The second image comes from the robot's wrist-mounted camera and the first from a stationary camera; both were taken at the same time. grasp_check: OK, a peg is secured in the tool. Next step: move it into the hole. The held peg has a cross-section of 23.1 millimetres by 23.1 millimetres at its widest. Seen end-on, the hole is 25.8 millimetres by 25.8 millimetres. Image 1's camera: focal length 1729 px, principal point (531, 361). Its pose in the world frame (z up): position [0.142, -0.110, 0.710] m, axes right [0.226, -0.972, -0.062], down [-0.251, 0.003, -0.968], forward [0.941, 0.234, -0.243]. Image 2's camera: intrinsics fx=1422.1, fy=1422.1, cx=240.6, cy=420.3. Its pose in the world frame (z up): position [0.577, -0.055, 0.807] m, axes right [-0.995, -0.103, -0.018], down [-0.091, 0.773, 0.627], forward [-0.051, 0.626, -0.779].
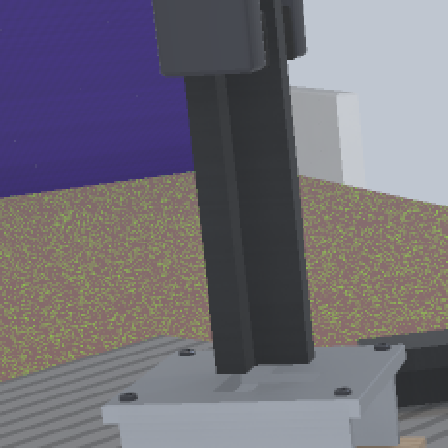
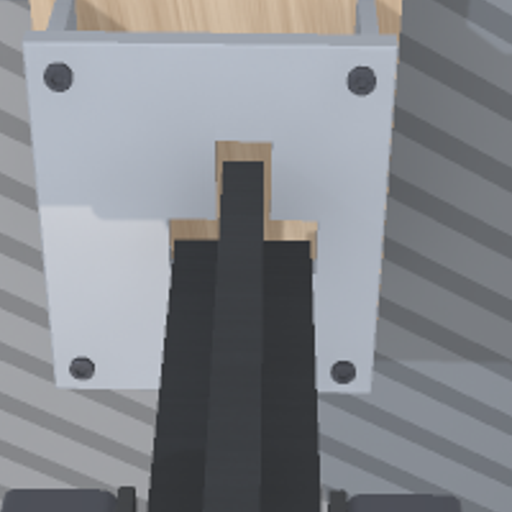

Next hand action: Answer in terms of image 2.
It's lined up and straight, so guide it straight in.
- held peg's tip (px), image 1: (270, 362)
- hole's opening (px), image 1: (272, 378)
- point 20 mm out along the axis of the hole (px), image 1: (265, 305)
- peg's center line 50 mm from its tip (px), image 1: (252, 178)
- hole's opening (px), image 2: (243, 209)
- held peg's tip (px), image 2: (242, 223)
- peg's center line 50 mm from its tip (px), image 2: (236, 407)
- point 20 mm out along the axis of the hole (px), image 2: (241, 273)
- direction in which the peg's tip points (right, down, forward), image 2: [0.02, -0.63, 0.78]
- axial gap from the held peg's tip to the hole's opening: 4.4 mm
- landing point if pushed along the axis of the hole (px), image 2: (243, 209)
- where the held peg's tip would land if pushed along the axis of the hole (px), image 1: (272, 378)
